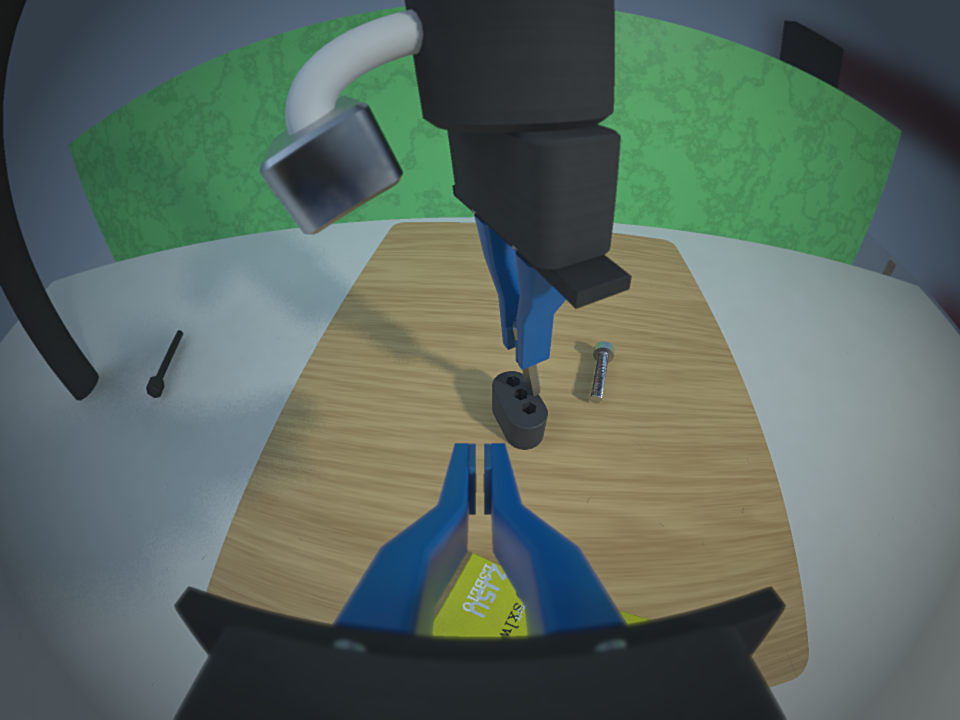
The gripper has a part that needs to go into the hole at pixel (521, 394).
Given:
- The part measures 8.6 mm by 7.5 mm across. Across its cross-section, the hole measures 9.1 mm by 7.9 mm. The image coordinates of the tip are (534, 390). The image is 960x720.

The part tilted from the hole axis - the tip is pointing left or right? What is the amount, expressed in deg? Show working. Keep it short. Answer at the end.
Tip at (534, 390)
20 mm back along its center line: (530, 371)
If it were straight, that would be at (537, 366)
The difference has a component of 6.3 px left
At about 1.86 px/mm, that's 6.3 / 1.86 = 3.4 mm
Its top leans asin(3.4 / 20) = 10° that way, so its tip points right
Final answer: 10° right
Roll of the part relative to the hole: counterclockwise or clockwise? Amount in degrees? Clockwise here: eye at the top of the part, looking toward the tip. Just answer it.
3° counterclockwise
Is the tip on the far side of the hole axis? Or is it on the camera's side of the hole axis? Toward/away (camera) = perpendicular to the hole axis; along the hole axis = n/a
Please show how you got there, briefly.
Tip at (534, 390), hole at (521, 394)
Gap along the axis ≈ 2.4 mm
Pushed straight in, it lands at (533, 393)
Its miss has a component of 2.5 px away from the camera
Scale that way ≈ 1.33 px/mm
Offset = 2.5 / 1.33 = 1.9 mm
Final answer: Far side
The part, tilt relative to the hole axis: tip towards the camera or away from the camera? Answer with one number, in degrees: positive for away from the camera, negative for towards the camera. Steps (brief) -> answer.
If it were straight, the part would be seen about 40° from end-on
It's seen about 31° from end-on
Its top leans 40 - 31 = 9° towards the camera, so its tip points away from the camera
Final answer: 9
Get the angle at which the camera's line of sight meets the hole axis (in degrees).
39
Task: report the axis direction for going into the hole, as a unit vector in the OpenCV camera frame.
[0.02, 0.70, 0.72]
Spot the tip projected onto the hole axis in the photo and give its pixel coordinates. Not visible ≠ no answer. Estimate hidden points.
(521, 391)
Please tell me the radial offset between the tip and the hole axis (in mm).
7.5
